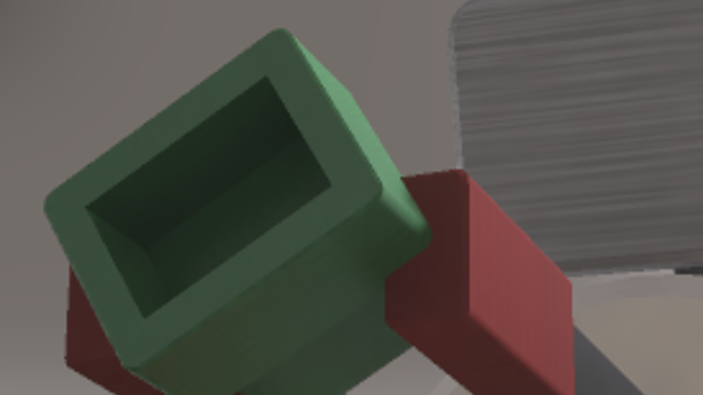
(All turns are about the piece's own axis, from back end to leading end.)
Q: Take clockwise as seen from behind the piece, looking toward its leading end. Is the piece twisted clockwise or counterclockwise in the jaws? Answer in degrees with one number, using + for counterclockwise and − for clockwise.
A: -29
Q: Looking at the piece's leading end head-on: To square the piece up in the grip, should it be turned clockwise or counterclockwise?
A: clockwise
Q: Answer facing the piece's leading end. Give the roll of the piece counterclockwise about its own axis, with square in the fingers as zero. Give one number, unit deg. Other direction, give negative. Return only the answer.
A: 29
